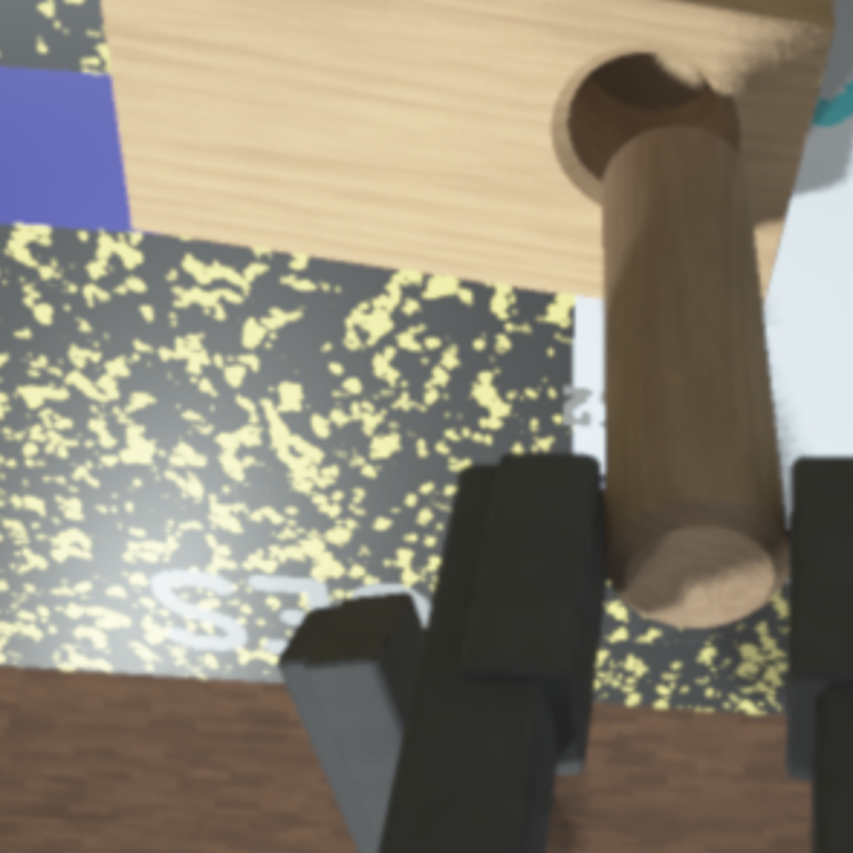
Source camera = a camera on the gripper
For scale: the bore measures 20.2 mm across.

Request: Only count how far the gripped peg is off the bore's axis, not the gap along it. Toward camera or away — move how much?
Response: 6.2 mm toward the camera.

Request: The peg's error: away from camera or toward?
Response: Away from the camera.

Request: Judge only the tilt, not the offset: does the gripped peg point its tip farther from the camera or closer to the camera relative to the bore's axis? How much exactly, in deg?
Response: 0°

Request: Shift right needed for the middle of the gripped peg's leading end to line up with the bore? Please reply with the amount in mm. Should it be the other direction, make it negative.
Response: -4.2

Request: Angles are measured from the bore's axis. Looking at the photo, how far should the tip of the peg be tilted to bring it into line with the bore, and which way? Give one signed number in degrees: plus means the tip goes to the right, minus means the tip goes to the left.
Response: 4°
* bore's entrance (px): [645, 135]
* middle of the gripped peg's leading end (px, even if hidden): [675, 184]
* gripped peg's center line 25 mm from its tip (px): [682, 306]
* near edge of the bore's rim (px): [650, 60]
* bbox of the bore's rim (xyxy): [566, 60, 725, 205]
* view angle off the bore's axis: 32°
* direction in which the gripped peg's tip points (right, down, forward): [-0.03, -0.79, 0.62]
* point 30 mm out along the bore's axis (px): [633, 281]
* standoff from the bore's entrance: 0.7 mm
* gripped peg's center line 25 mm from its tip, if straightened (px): [668, 304]
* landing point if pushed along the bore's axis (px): [675, 181]
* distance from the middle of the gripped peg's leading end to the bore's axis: 7.5 mm
